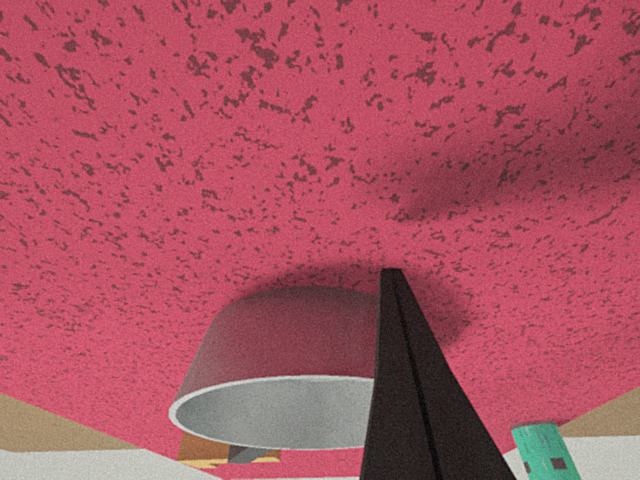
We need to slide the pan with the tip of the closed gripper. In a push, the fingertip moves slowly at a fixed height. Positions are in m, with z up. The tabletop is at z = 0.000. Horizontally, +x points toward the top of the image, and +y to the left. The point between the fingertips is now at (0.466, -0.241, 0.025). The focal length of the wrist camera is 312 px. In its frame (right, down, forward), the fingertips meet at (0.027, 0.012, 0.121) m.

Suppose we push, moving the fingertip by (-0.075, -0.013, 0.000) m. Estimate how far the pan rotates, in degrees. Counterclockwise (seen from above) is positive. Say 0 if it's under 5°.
-14

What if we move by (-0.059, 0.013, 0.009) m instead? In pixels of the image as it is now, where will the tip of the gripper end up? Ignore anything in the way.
(347, 358)

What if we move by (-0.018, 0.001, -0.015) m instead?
(375, 268)

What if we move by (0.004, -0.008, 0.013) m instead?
(419, 294)
